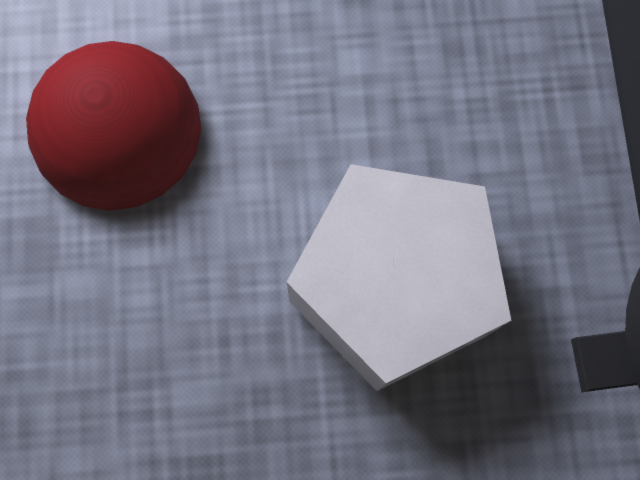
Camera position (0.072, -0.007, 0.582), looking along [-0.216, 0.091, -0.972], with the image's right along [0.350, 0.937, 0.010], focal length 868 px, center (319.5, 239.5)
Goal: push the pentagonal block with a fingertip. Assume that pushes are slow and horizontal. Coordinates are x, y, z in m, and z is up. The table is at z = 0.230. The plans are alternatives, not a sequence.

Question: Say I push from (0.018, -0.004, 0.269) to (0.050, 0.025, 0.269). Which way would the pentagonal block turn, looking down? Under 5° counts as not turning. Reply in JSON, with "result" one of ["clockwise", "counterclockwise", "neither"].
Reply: {"result": "counterclockwise"}

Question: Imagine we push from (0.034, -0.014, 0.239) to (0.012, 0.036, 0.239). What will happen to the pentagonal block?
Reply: It slides, and turns clockwise by about 30° (seen from above).

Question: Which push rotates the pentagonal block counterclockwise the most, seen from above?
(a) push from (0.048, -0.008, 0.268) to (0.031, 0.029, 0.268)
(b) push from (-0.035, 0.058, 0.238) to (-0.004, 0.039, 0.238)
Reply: (b)

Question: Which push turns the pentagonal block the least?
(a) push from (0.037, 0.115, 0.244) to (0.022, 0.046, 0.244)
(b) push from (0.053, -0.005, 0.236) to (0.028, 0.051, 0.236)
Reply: (a)

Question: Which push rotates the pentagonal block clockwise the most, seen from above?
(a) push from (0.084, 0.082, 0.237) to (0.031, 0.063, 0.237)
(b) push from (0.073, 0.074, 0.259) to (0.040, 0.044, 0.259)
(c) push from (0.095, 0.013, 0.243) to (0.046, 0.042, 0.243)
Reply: (b)

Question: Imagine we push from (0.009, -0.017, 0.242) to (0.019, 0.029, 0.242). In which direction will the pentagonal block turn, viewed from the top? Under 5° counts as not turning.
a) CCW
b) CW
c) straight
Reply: c
